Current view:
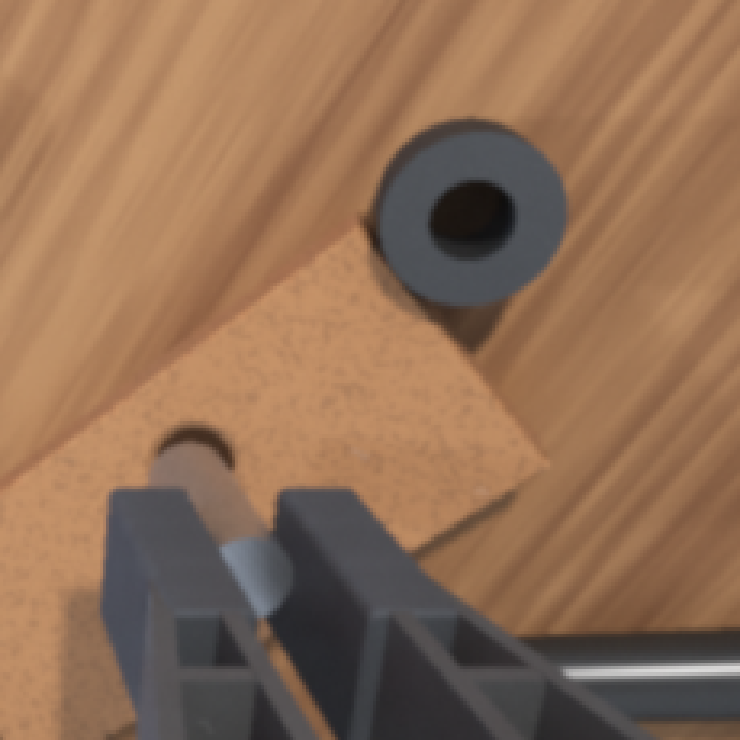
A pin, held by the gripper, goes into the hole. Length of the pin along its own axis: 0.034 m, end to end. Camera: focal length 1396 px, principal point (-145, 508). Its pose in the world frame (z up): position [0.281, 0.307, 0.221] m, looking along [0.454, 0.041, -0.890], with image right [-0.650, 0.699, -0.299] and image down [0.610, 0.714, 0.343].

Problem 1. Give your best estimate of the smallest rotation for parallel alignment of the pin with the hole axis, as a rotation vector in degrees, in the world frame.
[14, 11, 0]

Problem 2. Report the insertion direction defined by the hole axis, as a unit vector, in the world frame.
[0.00, 0.00, -1.00]

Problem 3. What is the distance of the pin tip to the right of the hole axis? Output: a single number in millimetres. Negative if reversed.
-0.5

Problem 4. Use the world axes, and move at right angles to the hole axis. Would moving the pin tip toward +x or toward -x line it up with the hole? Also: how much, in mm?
+x, 0.5 mm

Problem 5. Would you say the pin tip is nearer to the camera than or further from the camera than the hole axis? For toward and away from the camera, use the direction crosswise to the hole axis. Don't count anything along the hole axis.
nearer

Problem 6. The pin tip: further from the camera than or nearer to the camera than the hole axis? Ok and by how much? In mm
nearer, 0.9 mm

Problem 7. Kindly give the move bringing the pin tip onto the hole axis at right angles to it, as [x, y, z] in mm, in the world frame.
[0.5, 1.0, 0.0]

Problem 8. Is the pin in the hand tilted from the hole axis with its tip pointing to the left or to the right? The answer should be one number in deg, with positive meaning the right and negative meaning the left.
-17

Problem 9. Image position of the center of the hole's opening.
(193, 466)

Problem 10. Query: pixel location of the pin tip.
(186, 479)

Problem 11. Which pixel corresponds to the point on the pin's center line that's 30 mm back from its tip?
(238, 566)

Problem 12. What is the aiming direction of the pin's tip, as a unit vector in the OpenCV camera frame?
[0.00, -0.39, 0.92]

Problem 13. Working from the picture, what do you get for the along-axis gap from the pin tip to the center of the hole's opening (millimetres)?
8.8 mm

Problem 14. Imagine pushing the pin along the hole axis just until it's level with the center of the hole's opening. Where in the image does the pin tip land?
(191, 460)

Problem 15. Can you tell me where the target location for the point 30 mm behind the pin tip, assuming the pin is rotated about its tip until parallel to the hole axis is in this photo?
(165, 556)
